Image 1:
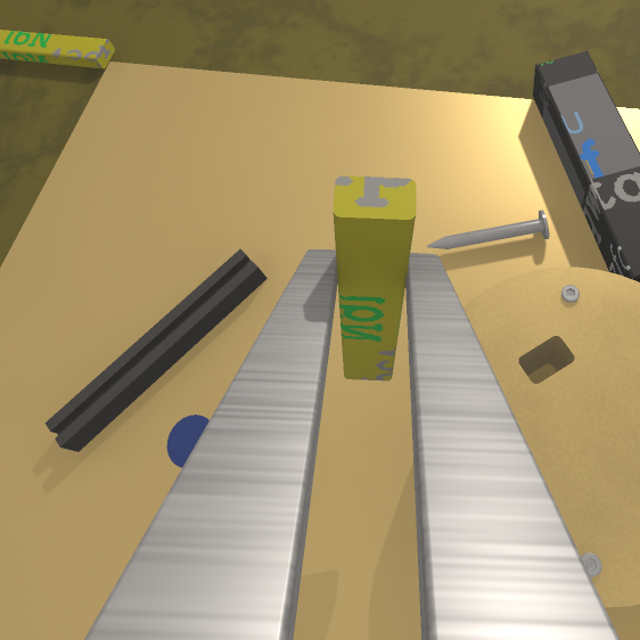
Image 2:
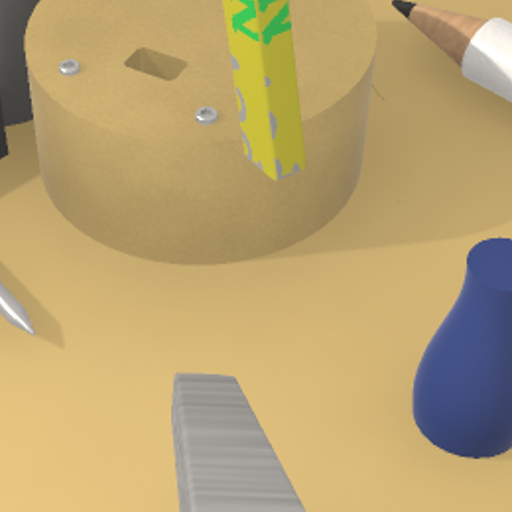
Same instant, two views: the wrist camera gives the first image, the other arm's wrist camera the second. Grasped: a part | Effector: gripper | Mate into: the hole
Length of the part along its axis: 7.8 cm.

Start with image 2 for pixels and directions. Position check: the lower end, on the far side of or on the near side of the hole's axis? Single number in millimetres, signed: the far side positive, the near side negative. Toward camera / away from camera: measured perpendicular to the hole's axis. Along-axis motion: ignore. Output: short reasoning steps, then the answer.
Image 2: lower end at (275, 160), hole at (156, 63)
Image 1: lower end at (368, 365), hole at (546, 359)
Let g be the gap along the axis, d the offset away from image 2's camera, and s the offset to the right in image 2
s ≈ 23.5 mm
In image 2 it looks -18.7 mm out along the axis: 0.8 g + 0.59 d - 0.03 s = -18.7
In image 1 it looks -40.3 mm across the axis (right is positive): 0.98 d - 0.18 s = -40.3
Solving: g = 4.7 mm, d = -36.8 mm
Final answer: -36.8
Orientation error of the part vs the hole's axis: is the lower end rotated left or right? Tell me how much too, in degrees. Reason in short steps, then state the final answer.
Lower end at (275, 160)
30 mm back along its center line: (256, 15)
If it were straight, that would be at (282, 25)
The difference has a component of 24.7 px left
At about 5.96 px/mm, that's 24.7 / 5.96 = 4.1 mm
Its top leans asin(4.1 / 30) = 8° that way, so its lower end points right
Final answer: 8 deg right
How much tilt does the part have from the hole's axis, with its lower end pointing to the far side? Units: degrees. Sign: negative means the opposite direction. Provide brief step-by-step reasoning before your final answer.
Lower end at (275, 160)
30 mm back along its center line: (256, 15)
If it were straight, that would be at (282, 25)
The difference has a component of 13.0 px to the far side
At about 3.43 px/mm, that's 13.0 / 3.43 = 3.8 mm
Its top leans asin(3.8 / 30) = 7° that way, so its lower end points to the near side
Final answer: -7
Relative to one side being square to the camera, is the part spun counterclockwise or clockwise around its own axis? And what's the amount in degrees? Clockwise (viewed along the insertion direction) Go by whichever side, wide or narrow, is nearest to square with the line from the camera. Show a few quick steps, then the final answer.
Across its lower end, its midline runs from (258, 167) to (291, 153)
Square to the camera, that would run from (255, 162) to (294, 157)
So it's rolled about 27° counterclockwise
Final answer: 27 deg counterclockwise
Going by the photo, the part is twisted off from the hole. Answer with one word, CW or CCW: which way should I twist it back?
CCW
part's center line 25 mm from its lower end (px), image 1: (369, 329)
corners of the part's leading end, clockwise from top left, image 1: (345, 350), (392, 352), (392, 381), (343, 379)
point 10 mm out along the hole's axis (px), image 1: (549, 348)
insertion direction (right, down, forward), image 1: [0.16, 0.48, 0.86]
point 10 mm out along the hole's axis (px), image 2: (154, 24)
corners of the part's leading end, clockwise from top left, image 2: (242, 153), (274, 139), (309, 166), (275, 181)
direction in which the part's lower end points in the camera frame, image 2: [0.20, 0.77, 0.60]
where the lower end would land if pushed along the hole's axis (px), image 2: (274, 179)
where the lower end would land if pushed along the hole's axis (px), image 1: (371, 370)
